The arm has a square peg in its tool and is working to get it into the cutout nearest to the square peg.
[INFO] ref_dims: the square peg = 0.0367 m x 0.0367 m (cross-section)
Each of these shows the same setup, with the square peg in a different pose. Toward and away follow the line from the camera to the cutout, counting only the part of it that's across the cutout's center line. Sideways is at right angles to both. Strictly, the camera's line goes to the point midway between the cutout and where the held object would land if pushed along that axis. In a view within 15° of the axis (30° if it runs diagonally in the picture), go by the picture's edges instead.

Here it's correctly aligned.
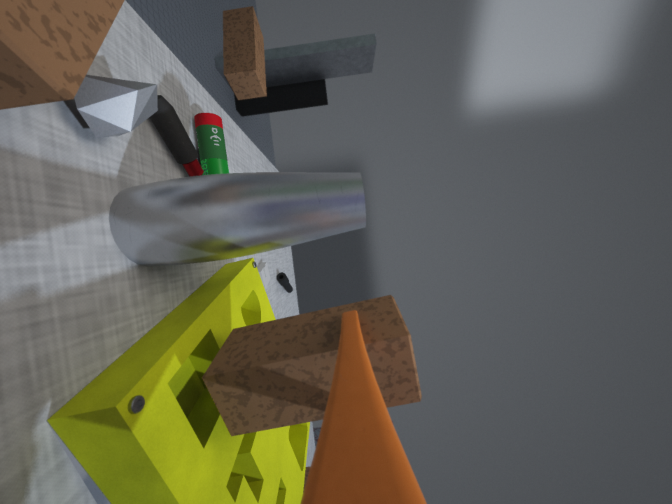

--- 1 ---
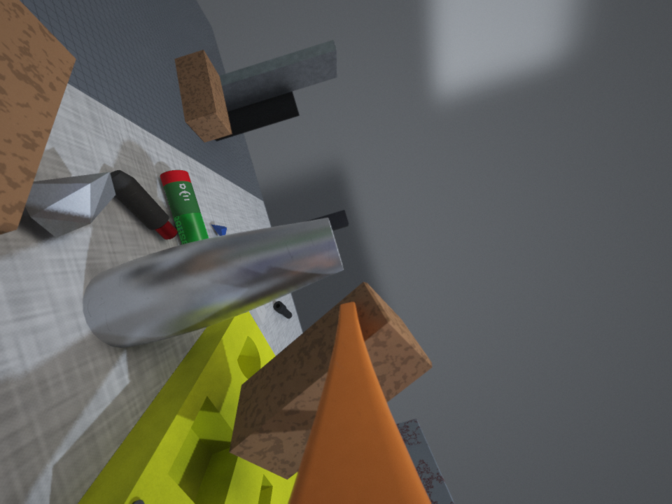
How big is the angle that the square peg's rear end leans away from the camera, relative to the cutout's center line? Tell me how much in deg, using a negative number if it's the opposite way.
-11
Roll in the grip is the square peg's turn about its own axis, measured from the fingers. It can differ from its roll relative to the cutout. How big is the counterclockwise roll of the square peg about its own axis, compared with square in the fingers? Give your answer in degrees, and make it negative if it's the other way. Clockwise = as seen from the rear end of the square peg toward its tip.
+6
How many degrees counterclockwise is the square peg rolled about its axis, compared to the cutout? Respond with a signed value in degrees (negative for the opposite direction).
+7
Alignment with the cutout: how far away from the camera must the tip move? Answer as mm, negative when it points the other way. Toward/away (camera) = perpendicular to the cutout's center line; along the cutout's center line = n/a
-4.3
